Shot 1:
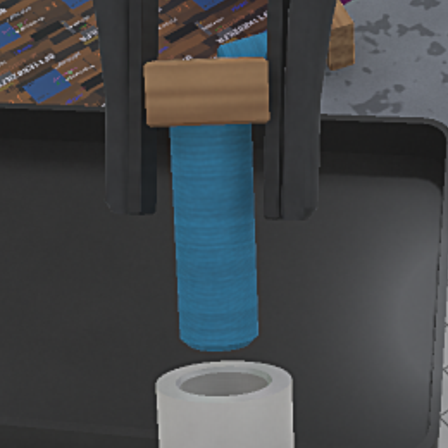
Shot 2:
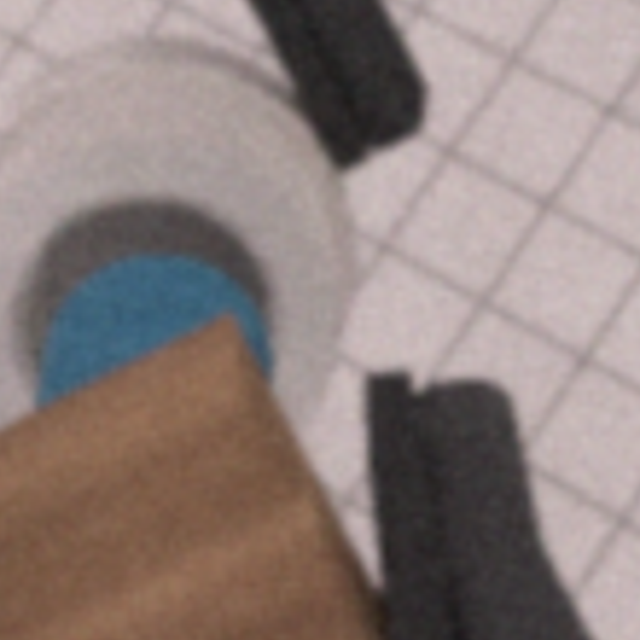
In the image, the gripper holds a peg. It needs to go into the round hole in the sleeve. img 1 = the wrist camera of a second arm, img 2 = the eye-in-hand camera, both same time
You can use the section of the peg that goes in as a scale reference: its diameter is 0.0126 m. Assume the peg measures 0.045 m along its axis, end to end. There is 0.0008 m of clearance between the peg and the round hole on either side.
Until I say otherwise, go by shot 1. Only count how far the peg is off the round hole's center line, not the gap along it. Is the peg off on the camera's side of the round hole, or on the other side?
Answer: the other side

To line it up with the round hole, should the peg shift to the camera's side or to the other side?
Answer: the camera's side

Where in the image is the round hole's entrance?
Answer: (223, 380)

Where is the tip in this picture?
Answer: (219, 342)

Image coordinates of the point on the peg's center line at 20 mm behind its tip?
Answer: (214, 219)

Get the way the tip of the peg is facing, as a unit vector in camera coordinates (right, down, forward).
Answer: [0.04, 0.98, 0.21]

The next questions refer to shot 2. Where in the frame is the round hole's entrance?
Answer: (148, 325)

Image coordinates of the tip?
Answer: (158, 361)

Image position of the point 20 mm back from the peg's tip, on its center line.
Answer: (152, 468)

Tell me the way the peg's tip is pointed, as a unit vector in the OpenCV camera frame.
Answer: [0.01, -0.12, 0.99]

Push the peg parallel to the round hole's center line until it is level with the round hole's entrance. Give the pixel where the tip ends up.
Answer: (160, 331)

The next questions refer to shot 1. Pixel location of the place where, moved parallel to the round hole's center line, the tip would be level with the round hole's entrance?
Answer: (221, 379)
